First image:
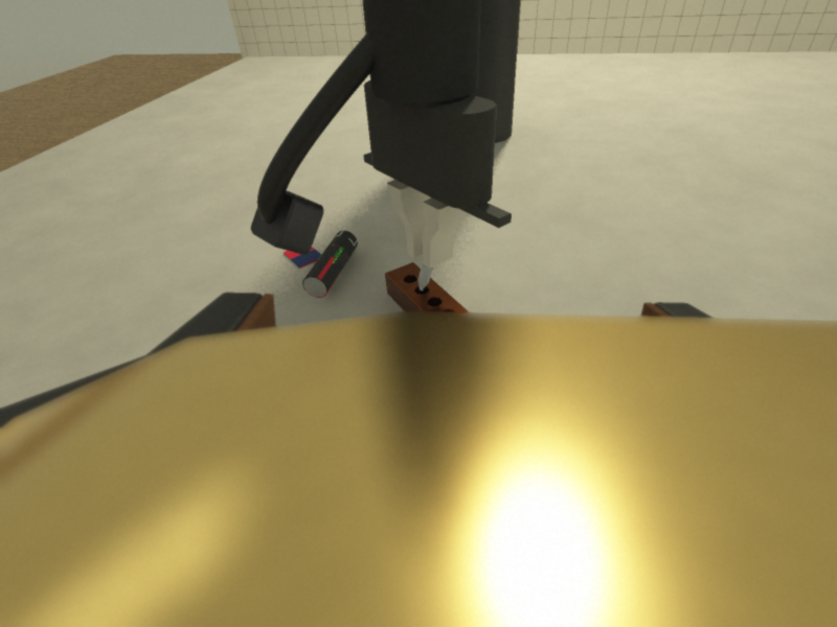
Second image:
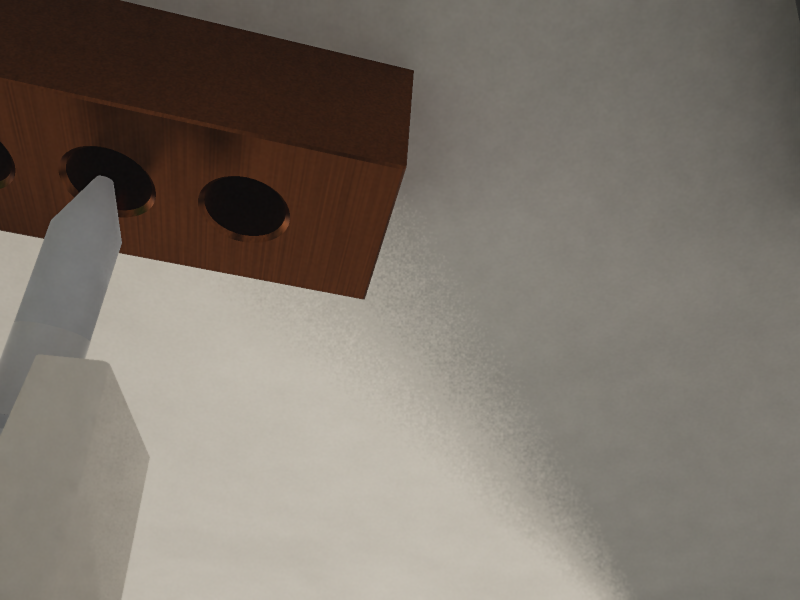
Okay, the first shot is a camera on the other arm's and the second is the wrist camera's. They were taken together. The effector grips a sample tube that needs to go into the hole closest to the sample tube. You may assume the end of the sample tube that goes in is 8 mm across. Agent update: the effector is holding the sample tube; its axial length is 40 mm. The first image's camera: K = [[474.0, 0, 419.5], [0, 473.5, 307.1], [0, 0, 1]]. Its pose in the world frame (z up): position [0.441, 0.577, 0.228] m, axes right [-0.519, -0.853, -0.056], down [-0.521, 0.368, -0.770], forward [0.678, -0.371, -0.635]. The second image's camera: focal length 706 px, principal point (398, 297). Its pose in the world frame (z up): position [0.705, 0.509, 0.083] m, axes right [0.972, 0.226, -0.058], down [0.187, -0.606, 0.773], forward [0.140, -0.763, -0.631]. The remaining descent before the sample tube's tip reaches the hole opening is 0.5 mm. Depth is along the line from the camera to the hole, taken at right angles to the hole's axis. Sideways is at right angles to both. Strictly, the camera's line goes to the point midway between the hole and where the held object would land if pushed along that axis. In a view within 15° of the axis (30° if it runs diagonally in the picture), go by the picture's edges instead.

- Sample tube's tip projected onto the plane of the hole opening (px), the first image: (420, 290)

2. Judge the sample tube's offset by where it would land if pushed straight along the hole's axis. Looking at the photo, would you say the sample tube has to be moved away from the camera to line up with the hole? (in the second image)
Yes

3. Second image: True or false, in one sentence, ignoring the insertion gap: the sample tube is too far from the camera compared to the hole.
False, it is not too far from the camera.
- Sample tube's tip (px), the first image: (420, 289)
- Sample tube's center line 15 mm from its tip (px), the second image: (65, 294)
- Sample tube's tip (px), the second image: (104, 180)

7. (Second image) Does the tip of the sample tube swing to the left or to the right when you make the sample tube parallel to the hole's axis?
Right

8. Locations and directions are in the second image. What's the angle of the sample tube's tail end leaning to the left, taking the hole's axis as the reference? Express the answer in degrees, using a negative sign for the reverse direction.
-6

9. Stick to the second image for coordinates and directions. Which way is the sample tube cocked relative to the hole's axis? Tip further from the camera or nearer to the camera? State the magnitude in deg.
Nearer, 19 deg

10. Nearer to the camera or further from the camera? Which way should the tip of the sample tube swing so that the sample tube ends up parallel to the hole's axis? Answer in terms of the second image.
Further
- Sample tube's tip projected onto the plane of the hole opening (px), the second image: (106, 177)
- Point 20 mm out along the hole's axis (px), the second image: (47, 311)
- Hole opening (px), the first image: (422, 289)
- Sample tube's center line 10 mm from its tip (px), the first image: (424, 277)
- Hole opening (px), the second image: (107, 183)
